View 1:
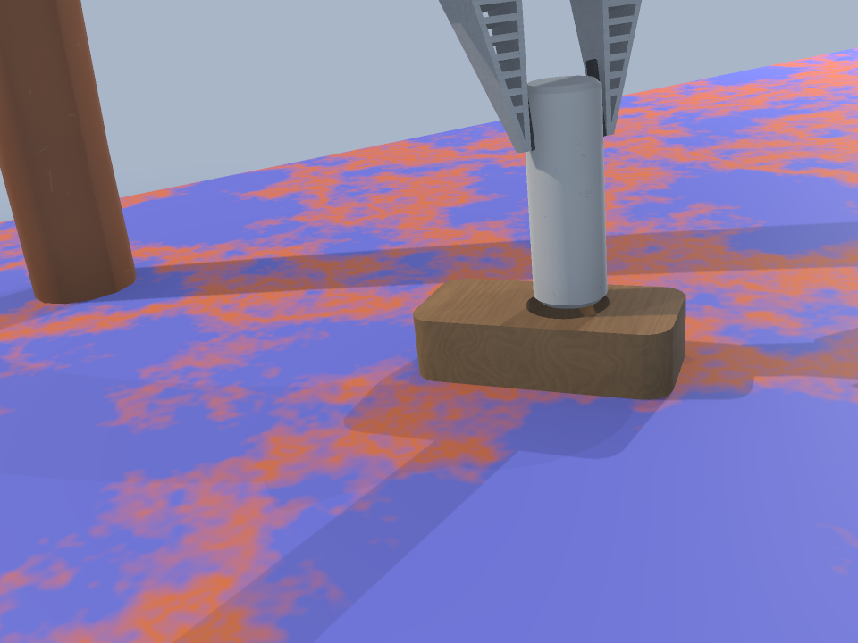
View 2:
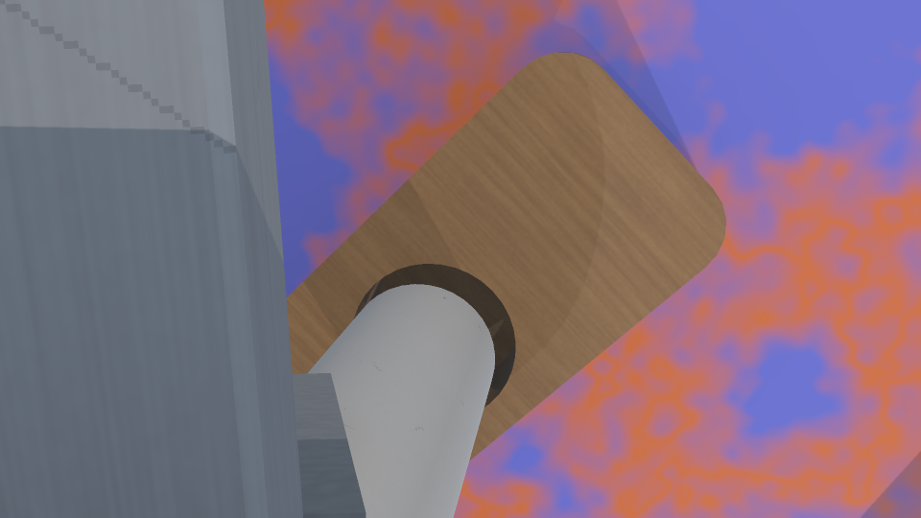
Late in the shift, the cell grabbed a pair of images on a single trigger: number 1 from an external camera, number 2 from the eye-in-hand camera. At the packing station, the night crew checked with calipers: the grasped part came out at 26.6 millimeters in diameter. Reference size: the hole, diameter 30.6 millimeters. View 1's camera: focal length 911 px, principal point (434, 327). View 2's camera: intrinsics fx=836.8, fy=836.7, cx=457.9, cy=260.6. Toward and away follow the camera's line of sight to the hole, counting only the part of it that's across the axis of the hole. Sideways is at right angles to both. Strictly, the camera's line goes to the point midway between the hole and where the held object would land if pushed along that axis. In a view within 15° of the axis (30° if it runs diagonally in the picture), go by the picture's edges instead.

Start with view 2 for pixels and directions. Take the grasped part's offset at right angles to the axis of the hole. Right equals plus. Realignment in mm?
1 mm

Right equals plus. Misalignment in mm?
-1 mm

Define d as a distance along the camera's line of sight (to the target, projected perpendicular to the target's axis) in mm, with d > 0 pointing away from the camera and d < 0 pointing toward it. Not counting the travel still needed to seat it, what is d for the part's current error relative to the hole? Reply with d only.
1

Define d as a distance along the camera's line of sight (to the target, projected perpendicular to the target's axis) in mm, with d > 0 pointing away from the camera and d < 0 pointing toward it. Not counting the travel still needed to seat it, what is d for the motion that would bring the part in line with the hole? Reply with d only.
-1

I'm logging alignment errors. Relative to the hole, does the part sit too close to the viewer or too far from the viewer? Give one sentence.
It sits too far from the viewer.
